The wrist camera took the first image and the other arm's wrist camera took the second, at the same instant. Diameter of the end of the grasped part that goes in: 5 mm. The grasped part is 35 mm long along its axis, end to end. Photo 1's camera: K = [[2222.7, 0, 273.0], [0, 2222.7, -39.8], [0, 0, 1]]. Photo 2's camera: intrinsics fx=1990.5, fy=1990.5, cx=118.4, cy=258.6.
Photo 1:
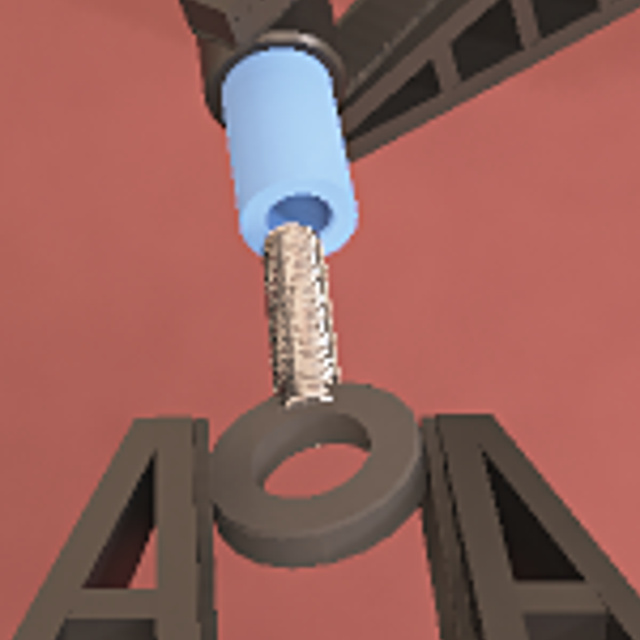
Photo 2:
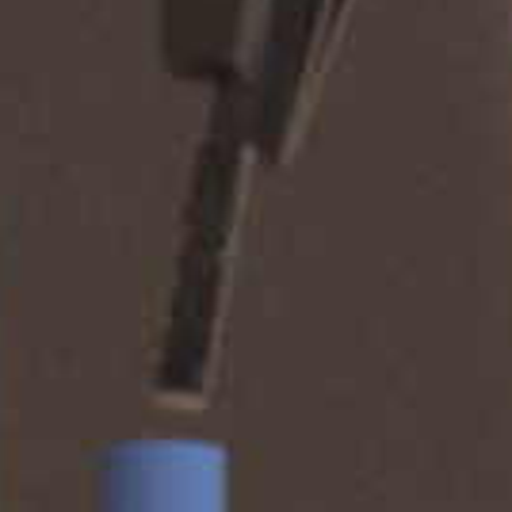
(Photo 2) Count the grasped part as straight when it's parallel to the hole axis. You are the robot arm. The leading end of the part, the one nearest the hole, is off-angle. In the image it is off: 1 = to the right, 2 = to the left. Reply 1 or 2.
2
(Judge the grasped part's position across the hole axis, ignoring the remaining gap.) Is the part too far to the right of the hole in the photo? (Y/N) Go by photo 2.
Y
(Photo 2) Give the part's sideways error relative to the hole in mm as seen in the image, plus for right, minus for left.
+1.2 mm
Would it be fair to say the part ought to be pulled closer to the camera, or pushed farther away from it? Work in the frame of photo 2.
pulled
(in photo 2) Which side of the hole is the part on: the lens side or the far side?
the far side
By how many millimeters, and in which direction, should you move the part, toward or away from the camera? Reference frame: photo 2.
0.8 mm toward the camera
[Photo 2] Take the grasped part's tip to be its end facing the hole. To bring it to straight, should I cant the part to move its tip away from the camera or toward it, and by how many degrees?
Tip away from the camera, 2°
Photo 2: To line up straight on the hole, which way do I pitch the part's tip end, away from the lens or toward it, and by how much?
Away from the lens, 2°
